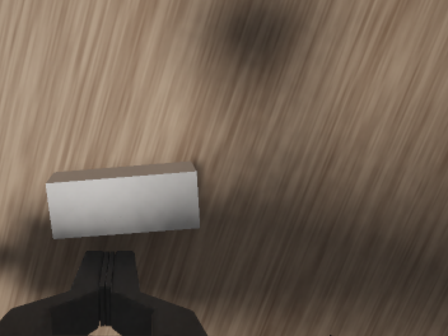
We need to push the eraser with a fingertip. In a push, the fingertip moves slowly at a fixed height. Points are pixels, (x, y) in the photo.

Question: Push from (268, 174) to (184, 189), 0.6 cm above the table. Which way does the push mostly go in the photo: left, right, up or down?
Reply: left

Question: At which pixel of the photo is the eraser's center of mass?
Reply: (123, 199)

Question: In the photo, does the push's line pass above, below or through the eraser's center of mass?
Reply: Through it

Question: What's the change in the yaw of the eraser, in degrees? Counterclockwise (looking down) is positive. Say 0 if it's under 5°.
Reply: 0
